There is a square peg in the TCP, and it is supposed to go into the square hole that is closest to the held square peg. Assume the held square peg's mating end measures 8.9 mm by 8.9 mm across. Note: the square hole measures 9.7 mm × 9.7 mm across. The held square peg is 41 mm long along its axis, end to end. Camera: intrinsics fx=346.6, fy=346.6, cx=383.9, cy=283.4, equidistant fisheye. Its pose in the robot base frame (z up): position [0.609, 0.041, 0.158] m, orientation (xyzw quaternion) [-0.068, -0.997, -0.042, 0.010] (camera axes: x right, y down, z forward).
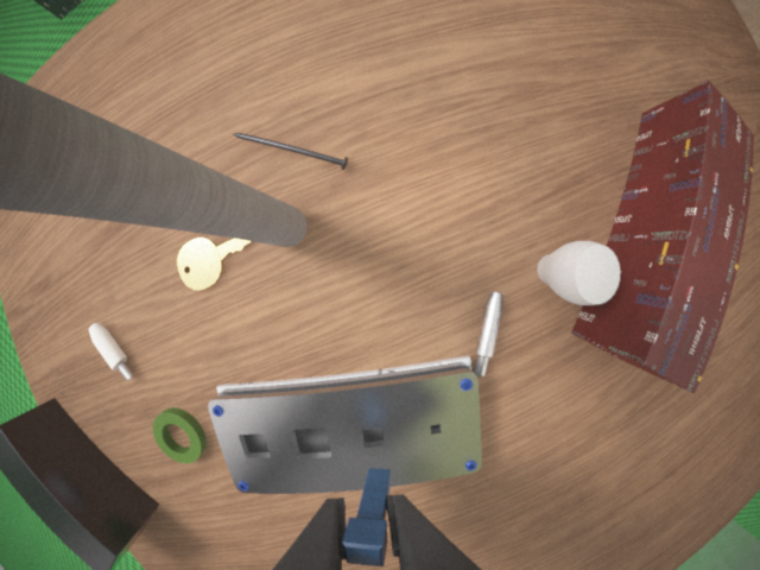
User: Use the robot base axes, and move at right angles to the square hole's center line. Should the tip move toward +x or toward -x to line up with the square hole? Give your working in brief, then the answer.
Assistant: Move to the right ≈ -2.7 mm, along [-0.99, 0.14, 0.00]
Move away from the viewer ≈ -6.4 mm, along [0.14, 0.99, 0.00]
x: -2.7 × -0.99 + -6.4 × 0.14 = 1.8 mm
Answer: +x

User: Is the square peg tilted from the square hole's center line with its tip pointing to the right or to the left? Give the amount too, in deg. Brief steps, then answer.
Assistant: Tip at (379, 476)
30 mm back along its center line: (368, 532)
If it were straight, that would be at (381, 526)
The difference has a component of 12.6 px to the left
At about 3.01 px/mm, that's 12.6 / 3.01 = 4.2 mm
Its back end leans asin(4.2 / 30) = 8° that way, so its tip points to the right
Answer: right, 8°

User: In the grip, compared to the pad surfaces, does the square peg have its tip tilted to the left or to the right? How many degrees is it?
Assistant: right, 12°

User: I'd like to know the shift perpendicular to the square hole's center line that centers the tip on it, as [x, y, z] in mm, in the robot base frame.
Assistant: [1.8, -6.7, 0.0]

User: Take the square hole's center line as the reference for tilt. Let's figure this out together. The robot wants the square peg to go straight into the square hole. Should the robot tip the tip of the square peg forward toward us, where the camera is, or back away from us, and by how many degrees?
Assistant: Back away from us, 6 degrees.

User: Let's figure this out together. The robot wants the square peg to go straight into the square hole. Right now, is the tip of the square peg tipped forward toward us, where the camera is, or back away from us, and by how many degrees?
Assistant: Forward toward us, 6 degrees.

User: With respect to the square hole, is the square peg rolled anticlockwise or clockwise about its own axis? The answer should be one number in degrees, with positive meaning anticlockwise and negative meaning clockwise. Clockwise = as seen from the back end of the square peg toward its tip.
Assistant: -6

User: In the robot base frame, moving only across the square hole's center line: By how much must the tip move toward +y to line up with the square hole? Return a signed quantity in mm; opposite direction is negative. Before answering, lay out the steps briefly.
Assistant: Move to the right ≈ -2.7 mm, along [-0.99, 0.14, 0.00]
Move away from the viewer ≈ -6.4 mm, along [0.14, 0.99, 0.00]
y: -2.7 × 0.14 + -6.4 × 0.99 = -6.7 mm
Answer: -6.7

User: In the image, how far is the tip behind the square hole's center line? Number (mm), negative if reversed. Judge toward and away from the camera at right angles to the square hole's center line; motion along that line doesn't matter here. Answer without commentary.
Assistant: 6.4

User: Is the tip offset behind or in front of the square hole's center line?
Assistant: behind

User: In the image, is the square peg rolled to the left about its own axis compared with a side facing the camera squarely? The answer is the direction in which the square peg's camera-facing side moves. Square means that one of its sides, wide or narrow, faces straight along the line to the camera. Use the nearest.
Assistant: yes

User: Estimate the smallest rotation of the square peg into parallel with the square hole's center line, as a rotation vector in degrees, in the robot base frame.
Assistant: [5, -9, 0]
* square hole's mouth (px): (373, 438)
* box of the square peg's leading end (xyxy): [368, 467, 391, 484]
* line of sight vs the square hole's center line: 30°
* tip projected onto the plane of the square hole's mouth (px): (379, 449)
